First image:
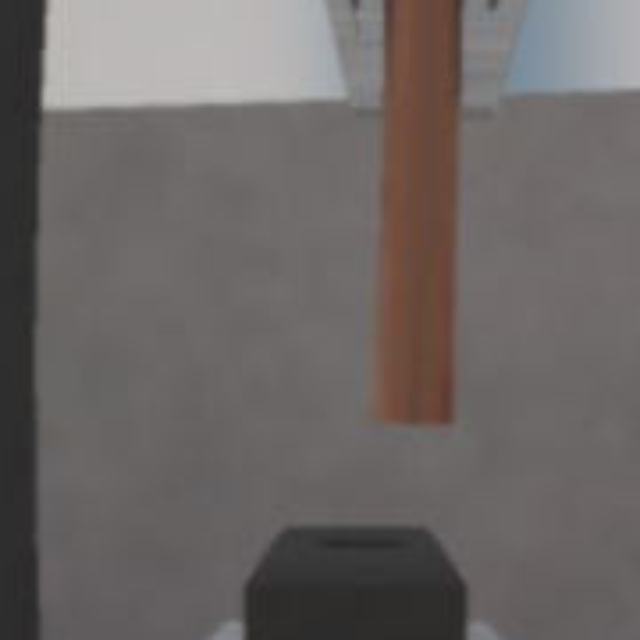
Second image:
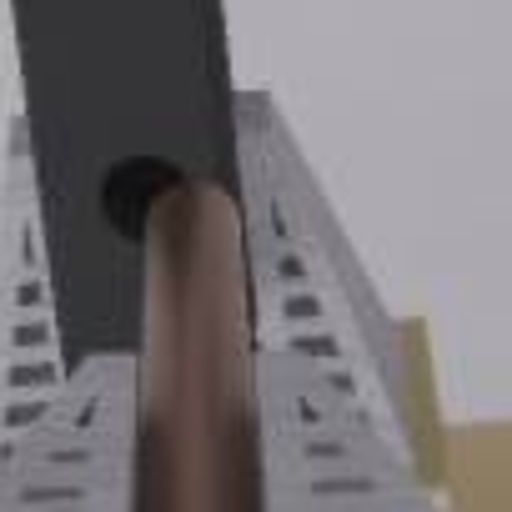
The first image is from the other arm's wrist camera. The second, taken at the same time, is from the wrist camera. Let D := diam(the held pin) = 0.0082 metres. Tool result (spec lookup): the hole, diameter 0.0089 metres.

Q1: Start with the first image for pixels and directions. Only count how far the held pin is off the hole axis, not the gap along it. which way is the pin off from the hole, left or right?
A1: right
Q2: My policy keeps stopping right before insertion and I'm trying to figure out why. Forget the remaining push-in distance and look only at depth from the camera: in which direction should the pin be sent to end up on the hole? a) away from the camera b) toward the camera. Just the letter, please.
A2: b
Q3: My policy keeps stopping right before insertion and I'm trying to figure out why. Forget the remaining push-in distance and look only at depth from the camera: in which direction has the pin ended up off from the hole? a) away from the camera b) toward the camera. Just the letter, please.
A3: a
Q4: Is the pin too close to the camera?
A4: No.
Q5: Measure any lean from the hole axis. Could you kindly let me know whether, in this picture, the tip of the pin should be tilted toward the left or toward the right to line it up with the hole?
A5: The tip should be tilted toward the right.
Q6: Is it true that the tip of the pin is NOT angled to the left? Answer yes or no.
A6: no
